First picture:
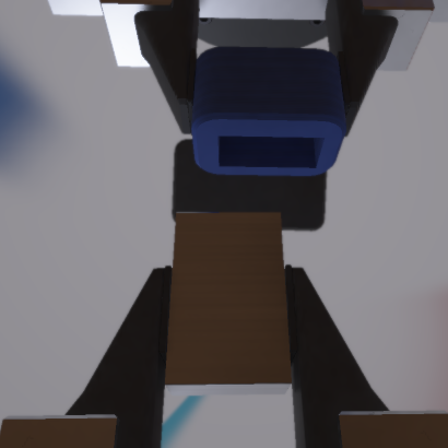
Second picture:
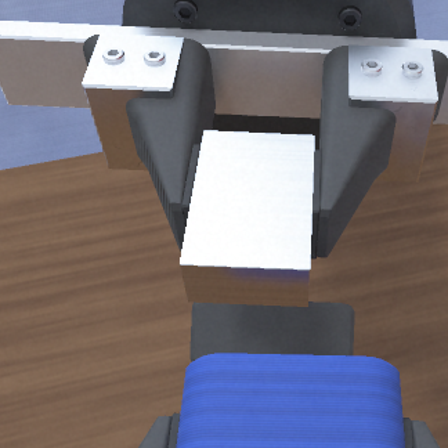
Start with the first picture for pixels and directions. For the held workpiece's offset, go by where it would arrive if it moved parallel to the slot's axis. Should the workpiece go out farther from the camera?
No
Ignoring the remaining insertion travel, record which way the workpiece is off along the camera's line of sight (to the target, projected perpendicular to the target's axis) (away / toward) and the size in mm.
Away, 3.4 mm
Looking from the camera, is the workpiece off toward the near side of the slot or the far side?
Far side
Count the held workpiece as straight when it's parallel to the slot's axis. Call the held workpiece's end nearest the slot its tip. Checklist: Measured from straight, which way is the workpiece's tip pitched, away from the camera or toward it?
The tip is pitched 2° away from the camera.
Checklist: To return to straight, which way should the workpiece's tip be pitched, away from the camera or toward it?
The tip should be pitched 2° toward the camera.
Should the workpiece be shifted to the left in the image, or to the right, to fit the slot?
It should be shifted to the right.
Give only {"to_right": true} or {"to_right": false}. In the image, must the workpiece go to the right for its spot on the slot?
{"to_right": true}
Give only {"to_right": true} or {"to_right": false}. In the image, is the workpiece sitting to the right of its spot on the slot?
{"to_right": false}
